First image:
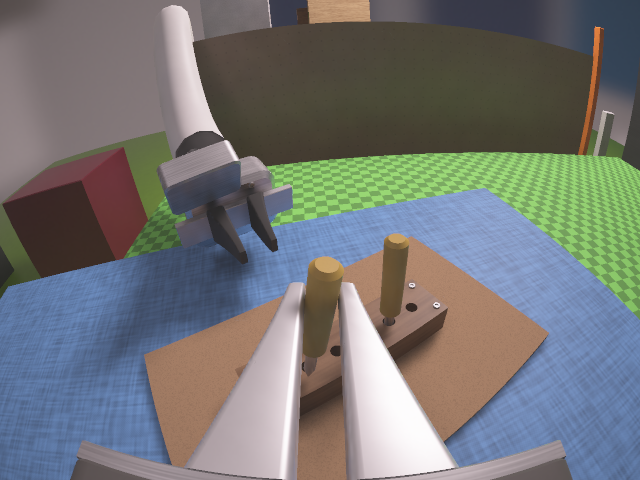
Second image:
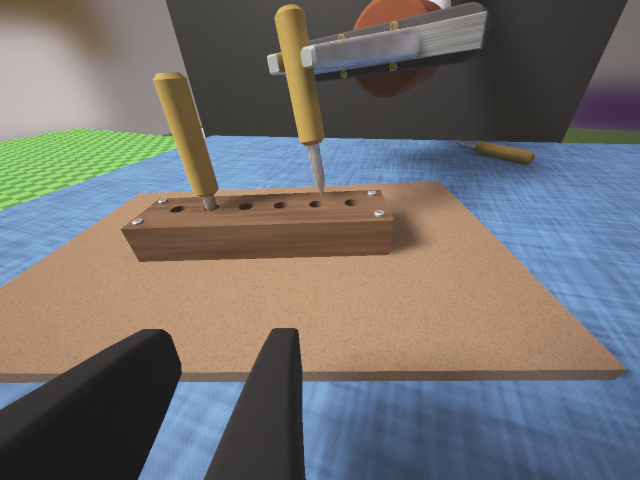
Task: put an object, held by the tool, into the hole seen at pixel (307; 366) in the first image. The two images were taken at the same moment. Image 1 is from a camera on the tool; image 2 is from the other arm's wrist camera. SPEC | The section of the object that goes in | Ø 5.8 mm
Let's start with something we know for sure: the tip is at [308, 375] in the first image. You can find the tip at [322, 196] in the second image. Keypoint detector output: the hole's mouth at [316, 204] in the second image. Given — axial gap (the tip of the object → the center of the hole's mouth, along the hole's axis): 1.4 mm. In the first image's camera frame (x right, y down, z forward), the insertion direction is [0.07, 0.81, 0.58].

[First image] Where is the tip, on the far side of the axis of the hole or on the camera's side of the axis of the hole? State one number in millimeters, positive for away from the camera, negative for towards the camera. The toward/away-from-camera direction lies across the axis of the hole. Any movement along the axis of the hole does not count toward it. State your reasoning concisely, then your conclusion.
The first image: tip at [308, 375], hole at [307, 366]
The second image: tip at [322, 196], hole at [316, 204]
Let g be the gap along the axis, d the offset away from the first image's camera, and s the offset to the right in the first image
s ≈ -0.9 mm
In the first image it looks -5.1 mm out along the axis: 0.55 g + 0.84 d = -5.1
In the second image it looks 3.9 mm out along the axis: 0.9 g - 0.4 d + 0.18 s = 3.9
Solving: g = 1.4 mm, d = -7.0 mm
Final answer: -7.0
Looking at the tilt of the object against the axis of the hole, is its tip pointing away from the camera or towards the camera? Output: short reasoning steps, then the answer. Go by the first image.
Tip at [308, 375]
50 mm back along its center line: [318, 317]
If it were straight, that would be at [295, 312]
The difference has a component of 7.3 px towards the camera
At about 1.84 px/mm, that's 7.3 / 1.84 = 4.0 mm
Its tail end leans asin(4.0 / 50) = 5° that way, so its tip points away from the camera
Final answer: Away
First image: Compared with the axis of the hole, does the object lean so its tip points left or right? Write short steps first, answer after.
Tip at [308, 375]
50 mm back along its center line: [318, 317]
If it were straight, that would be at [295, 312]
The difference has a component of 21.3 px right
At about 2.5 px/mm, that's 21.3 / 2.5 = 8.5 mm
Its tail end leans asin(8.5 / 50) = 10° that way, so its tip points left
Final answer: Left
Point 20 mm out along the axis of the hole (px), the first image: [303, 344]
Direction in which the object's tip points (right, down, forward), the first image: [-0.11, 0.78, 0.61]
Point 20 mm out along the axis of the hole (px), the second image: [313, 165]
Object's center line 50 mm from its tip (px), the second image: [303, 89]
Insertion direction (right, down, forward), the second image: [0.05, 0.83, 0.56]
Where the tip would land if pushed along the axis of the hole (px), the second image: [322, 198]
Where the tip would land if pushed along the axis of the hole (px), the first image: [308, 377]
